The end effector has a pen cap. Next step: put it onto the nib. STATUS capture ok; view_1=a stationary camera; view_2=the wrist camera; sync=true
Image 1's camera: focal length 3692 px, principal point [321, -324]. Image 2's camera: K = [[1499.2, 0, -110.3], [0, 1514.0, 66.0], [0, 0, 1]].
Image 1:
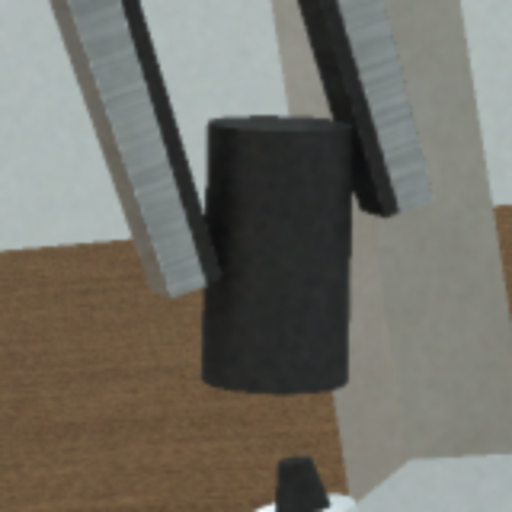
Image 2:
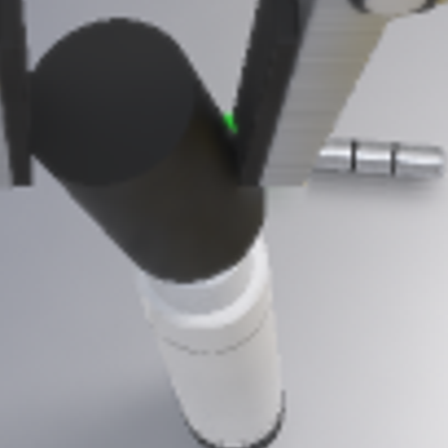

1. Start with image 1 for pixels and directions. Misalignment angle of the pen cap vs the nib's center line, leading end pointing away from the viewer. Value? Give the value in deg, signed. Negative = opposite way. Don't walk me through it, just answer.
-2
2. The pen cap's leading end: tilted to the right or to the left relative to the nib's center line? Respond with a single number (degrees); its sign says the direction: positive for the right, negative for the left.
-11
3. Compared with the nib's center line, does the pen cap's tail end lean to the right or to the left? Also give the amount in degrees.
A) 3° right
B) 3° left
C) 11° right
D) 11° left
C
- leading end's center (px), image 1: [274, 381]
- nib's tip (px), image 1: [294, 460]
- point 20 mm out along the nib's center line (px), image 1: [270, 306]
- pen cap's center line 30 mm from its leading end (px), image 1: [280, 147]
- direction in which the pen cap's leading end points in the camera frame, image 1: [-0.03, 1.00, -0.02]
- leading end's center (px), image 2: [189, 209]
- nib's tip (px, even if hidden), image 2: [189, 224]
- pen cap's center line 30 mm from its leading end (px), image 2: [114, 112]
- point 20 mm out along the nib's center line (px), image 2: [176, 168]
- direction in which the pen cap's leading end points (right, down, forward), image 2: [0.42, 0.42, 0.80]
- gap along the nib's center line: 10.1 mm
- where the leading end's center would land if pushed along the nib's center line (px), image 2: [195, 235]
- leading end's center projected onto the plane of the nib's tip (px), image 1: [286, 459]
